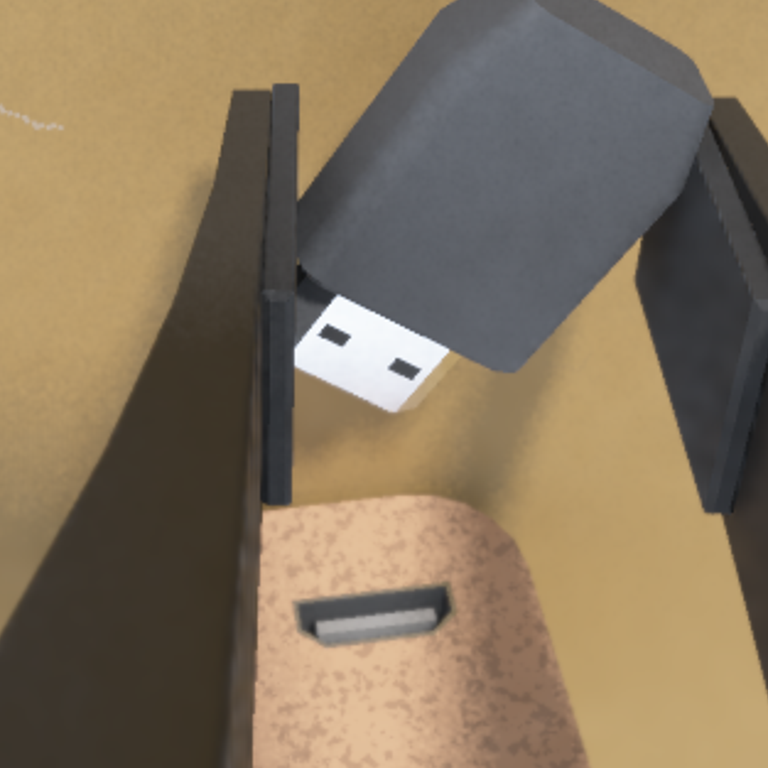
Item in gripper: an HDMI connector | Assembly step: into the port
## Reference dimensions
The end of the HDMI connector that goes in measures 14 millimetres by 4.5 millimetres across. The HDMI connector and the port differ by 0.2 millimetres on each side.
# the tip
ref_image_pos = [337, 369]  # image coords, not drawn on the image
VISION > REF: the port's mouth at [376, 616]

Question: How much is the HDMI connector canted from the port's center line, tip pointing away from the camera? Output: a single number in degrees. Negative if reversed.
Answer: -5
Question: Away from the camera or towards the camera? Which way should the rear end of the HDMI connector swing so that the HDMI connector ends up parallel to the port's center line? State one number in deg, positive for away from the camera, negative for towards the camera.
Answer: -5
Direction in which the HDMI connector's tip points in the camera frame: [-0.52, 0.71, 0.47]
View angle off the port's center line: 36°
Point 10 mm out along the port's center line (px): [375, 547]
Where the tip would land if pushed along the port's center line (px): [345, 655]
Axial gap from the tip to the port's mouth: 37 mm
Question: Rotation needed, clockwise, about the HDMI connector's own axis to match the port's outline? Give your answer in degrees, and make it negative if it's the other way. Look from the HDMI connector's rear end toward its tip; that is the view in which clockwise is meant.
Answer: -8
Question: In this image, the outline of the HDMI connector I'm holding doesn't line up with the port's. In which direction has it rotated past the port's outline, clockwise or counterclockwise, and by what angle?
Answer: Clockwise, 8°.
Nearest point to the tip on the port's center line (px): [374, 330]
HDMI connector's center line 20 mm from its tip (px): [491, 184]
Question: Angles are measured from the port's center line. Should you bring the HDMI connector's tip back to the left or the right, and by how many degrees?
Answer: The right, 34°
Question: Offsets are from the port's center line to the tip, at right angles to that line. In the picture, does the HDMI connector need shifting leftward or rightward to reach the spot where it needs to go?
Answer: It needs shifting rightward.
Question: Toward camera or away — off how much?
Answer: 4 mm toward the camera.
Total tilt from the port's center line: 34°
